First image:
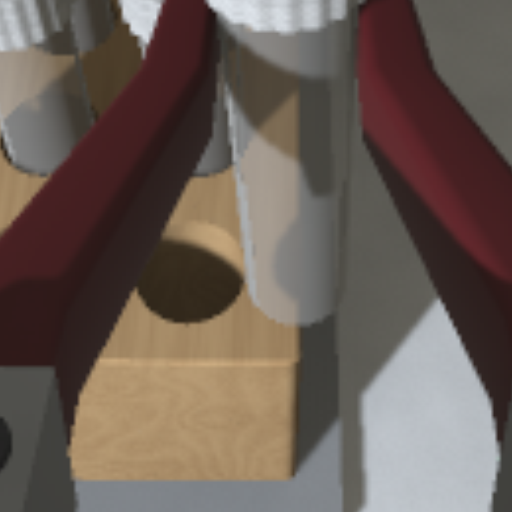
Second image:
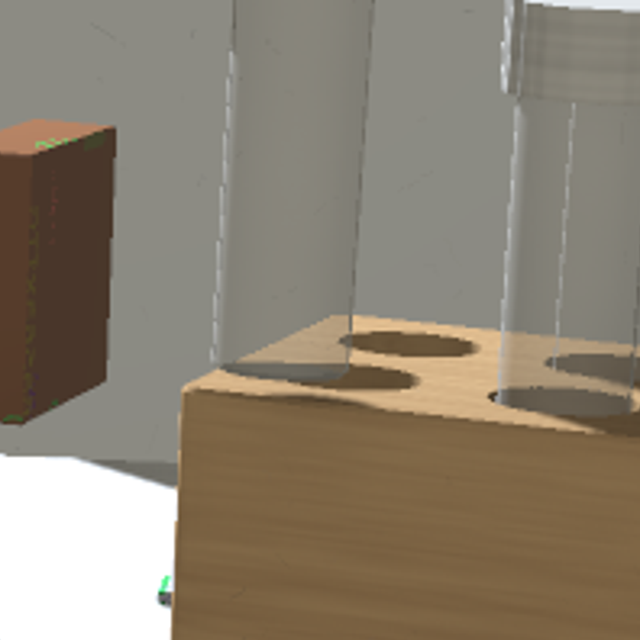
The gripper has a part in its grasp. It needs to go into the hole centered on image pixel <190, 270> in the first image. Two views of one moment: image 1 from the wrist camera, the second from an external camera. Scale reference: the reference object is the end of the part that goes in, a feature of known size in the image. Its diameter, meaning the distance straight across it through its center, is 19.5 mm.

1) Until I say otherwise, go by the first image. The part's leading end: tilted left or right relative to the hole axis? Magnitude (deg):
1.7° right

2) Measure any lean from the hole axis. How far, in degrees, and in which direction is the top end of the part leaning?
1.7° to the left

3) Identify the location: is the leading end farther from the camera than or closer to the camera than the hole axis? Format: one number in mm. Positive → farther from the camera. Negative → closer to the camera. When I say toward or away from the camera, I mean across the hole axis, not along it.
-5.4

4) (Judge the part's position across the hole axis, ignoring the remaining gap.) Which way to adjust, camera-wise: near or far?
Far.

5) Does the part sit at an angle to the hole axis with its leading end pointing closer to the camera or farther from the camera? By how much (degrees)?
0.3° closer

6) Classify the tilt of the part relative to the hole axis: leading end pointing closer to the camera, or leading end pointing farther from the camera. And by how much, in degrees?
0.3° closer

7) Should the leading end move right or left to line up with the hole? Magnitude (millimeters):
21.0 mm left

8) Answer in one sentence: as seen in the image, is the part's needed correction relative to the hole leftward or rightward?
Its needed correction is leftward.
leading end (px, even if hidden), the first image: (297, 280)
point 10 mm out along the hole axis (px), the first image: (186, 246)
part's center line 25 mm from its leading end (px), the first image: (294, 214)
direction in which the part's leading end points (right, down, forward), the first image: [0.03, 0.66, 0.75]
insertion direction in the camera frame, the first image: [0.00, 0.66, 0.75]
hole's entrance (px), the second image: (347, 377)
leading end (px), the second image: (280, 371)
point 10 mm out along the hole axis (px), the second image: (351, 309)
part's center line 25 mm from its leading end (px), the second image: (291, 195)
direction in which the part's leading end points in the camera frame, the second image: [-0.07, 0.96, 0.28]
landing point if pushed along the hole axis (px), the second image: (278, 397)
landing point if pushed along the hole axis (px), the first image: (297, 289)

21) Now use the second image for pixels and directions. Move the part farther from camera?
Yes

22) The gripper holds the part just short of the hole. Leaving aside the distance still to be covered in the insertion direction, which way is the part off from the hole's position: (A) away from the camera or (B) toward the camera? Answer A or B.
B
